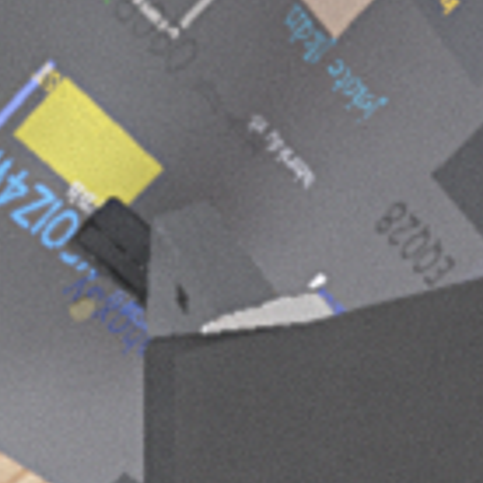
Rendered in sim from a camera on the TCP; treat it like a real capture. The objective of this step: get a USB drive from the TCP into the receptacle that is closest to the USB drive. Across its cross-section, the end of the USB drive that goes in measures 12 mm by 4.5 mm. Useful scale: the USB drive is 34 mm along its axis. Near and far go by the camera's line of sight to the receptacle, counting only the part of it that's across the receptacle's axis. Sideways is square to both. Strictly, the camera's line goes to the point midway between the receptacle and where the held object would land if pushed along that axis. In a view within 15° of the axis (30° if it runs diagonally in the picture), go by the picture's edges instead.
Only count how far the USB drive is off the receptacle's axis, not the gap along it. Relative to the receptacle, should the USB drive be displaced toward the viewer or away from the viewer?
Toward the viewer

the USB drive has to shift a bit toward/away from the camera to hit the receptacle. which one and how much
toward, 1.6 mm

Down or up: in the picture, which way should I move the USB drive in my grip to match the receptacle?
down

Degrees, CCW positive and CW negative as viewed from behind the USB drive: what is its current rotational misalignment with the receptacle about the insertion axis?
-34°

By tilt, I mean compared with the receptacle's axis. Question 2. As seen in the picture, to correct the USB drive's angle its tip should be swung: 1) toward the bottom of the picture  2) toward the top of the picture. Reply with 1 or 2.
1

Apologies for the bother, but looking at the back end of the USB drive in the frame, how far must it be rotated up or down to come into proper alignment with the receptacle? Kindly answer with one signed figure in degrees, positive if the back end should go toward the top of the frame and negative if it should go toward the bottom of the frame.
+9°

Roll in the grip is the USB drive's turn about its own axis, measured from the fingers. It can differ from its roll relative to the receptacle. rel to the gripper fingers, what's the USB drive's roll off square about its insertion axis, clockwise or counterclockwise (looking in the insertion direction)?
counterclockwise

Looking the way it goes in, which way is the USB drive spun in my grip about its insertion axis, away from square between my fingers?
Counterclockwise

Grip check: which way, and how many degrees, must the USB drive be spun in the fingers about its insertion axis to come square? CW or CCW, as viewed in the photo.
CW 31°
